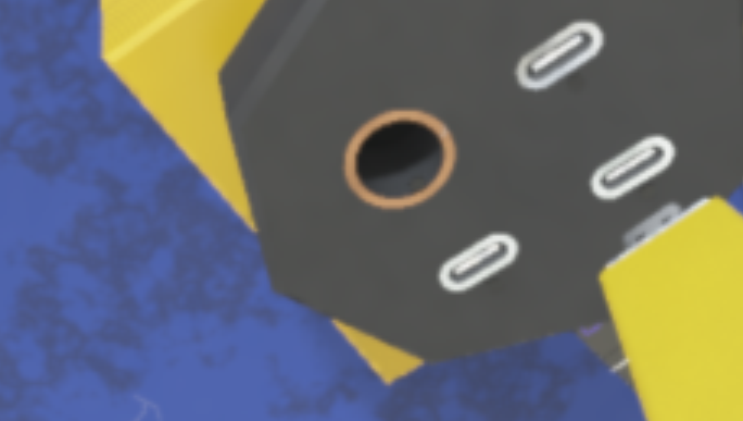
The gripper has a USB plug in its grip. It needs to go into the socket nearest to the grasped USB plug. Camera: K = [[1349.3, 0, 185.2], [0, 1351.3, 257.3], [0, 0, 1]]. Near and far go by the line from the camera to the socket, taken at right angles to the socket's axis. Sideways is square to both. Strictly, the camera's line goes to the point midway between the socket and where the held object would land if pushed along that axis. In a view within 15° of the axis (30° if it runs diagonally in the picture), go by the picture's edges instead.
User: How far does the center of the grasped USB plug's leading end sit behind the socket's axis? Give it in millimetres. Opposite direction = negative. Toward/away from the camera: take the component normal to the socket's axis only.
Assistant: 2.9
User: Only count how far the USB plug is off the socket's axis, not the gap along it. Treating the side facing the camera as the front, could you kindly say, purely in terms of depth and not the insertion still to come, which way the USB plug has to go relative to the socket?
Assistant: Toward the front
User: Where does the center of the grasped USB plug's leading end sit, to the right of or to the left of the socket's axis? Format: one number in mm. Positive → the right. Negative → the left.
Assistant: -2.0
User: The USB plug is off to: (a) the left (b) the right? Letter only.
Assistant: a
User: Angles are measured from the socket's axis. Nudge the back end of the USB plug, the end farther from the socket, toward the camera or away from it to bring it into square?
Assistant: Away from it
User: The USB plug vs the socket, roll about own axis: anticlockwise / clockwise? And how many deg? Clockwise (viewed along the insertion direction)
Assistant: Anticlockwise, 3°
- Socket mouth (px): (632, 167)
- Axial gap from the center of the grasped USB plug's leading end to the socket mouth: 8.7 mm
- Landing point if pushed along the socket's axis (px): (628, 191)
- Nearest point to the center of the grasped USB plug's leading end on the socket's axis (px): (655, 202)
